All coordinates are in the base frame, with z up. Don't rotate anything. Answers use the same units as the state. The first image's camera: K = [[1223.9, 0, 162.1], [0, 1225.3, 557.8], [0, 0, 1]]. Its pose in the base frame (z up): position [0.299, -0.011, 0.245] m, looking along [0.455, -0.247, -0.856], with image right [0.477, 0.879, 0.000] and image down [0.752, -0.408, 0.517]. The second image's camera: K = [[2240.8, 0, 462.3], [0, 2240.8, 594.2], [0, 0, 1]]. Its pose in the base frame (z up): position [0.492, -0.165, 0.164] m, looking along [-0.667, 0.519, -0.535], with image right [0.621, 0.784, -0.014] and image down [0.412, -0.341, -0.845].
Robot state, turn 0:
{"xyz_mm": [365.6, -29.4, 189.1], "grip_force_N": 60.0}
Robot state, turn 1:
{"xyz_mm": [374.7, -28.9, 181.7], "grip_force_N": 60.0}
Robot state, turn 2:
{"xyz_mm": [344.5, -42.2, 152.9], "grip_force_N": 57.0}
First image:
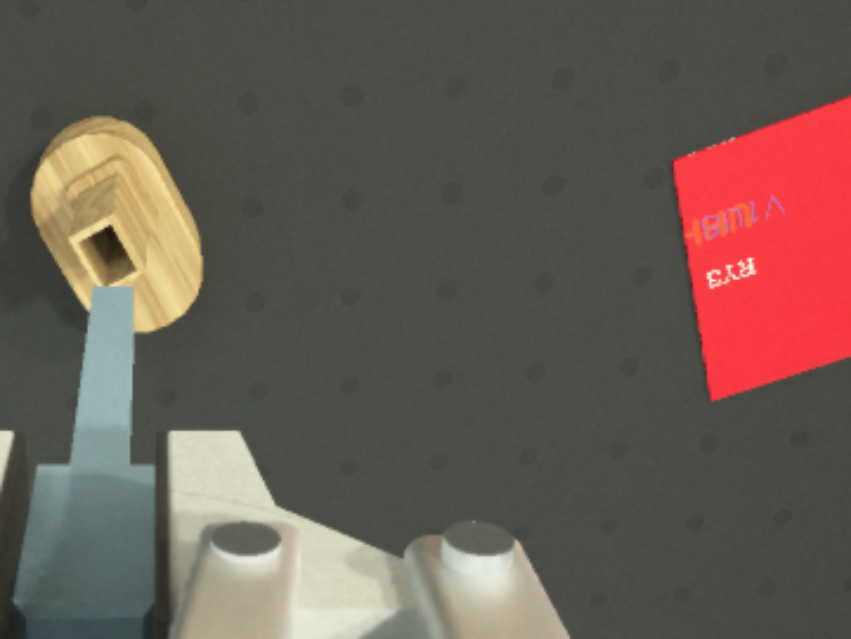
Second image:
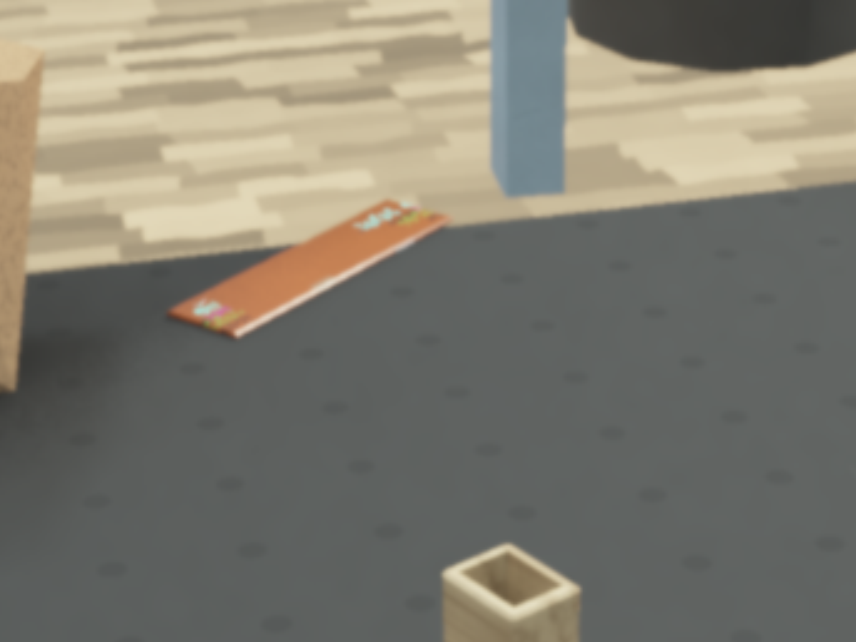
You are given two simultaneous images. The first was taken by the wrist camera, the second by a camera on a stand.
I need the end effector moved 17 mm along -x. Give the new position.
[327.5, -42.2, 152.9]
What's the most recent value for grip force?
57.0 N
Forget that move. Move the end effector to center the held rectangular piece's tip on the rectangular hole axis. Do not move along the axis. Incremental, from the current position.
[2.7, -4.2, 0.0]
